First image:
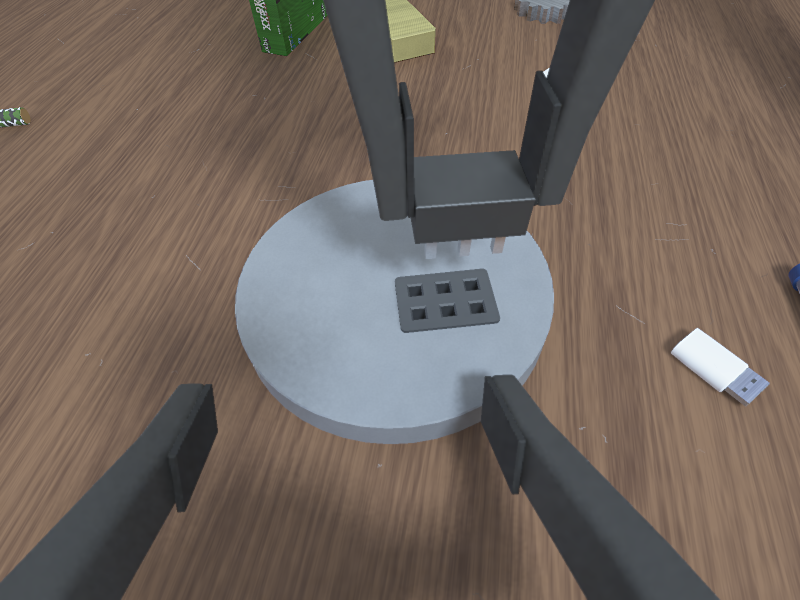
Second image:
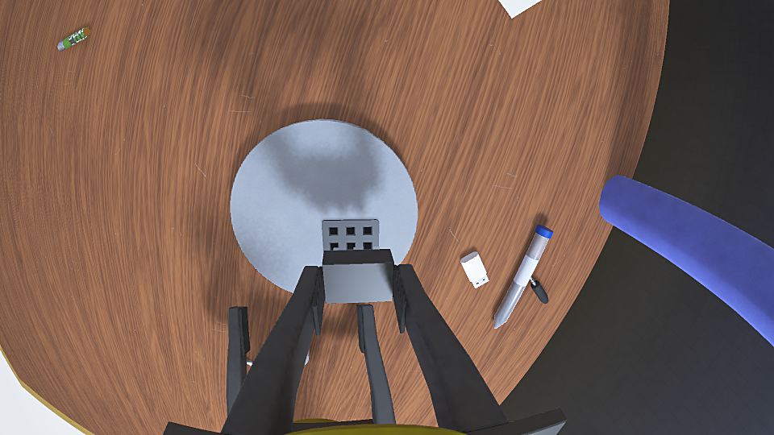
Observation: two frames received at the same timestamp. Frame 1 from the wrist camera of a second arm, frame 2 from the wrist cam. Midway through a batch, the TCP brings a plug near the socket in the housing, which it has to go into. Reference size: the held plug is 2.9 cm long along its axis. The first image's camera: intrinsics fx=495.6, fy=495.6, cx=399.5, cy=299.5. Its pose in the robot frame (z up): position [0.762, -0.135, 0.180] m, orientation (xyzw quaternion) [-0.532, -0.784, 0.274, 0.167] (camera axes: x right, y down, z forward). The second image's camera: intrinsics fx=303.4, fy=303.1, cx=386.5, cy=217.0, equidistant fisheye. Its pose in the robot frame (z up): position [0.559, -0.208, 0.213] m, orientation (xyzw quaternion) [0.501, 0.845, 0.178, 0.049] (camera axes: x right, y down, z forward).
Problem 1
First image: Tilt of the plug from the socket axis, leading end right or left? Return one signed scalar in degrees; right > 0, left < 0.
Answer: -1
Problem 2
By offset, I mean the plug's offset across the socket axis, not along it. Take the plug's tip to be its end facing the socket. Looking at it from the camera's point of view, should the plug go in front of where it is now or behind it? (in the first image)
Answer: front
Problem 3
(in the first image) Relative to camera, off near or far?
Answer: Far
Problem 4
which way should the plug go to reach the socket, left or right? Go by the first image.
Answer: left
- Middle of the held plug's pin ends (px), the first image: [460, 240]
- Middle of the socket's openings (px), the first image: [445, 298]
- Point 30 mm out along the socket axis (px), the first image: [449, 248]
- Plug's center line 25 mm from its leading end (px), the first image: [467, 186]
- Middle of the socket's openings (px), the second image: [350, 239]
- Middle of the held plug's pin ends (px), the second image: [356, 258]
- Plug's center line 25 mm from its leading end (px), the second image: [358, 280]
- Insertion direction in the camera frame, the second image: [-0.10, -0.35, 0.93]
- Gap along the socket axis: 32.2 mm
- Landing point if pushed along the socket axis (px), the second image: [356, 237]
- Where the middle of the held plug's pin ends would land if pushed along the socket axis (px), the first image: [455, 294]
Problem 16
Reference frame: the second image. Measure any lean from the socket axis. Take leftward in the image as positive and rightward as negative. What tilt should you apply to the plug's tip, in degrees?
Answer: -2°
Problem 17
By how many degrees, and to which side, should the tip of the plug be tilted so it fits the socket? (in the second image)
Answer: 2° to the right
